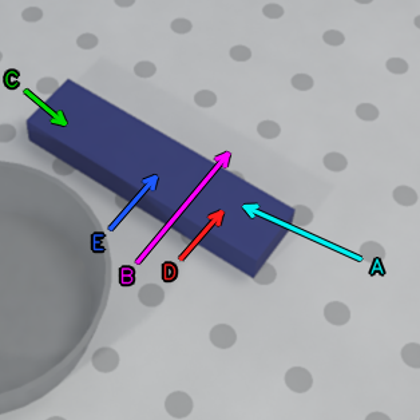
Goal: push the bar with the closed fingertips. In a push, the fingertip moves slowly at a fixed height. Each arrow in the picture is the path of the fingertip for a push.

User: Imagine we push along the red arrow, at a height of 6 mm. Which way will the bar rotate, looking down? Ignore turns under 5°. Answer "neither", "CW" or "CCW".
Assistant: CCW
